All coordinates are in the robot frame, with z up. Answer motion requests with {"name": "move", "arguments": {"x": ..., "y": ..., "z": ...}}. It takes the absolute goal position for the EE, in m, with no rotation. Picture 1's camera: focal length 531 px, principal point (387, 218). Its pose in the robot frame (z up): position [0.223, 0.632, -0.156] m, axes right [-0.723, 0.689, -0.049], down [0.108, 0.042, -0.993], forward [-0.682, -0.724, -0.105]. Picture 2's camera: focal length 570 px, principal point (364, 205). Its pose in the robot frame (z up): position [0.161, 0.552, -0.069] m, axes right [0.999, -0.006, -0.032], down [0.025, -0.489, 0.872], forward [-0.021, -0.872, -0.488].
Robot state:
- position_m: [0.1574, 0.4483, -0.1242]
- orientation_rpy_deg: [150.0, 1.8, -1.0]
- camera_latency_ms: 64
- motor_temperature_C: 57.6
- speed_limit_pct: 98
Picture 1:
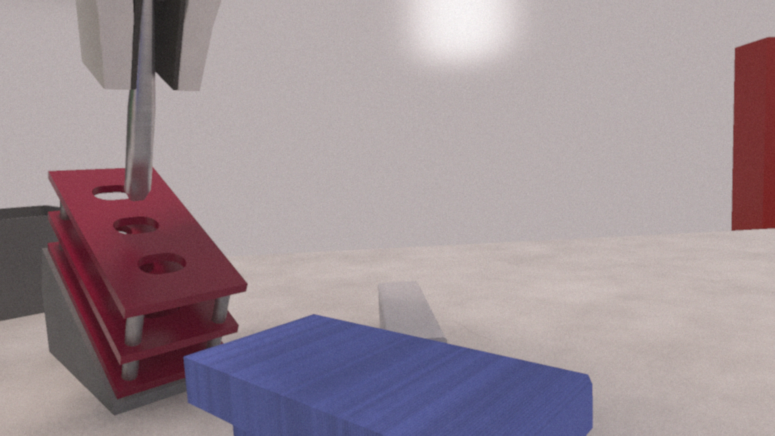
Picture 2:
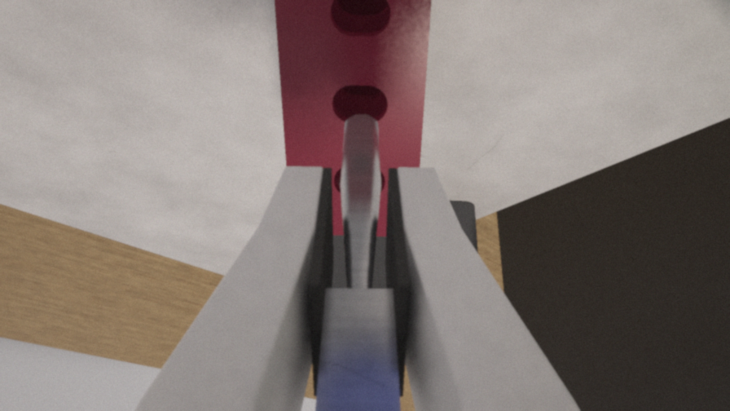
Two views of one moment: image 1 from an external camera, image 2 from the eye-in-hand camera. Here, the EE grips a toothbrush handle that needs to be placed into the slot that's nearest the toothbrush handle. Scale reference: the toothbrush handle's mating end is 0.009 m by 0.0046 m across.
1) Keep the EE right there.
{"name": "move", "arguments": {"x": 0.1574, "y": 0.4483, "z": -0.1242}}
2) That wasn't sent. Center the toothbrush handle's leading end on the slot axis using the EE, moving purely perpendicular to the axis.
{"name": "move", "arguments": {"x": 0.1565, "y": 0.4478, "z": -0.1239}}
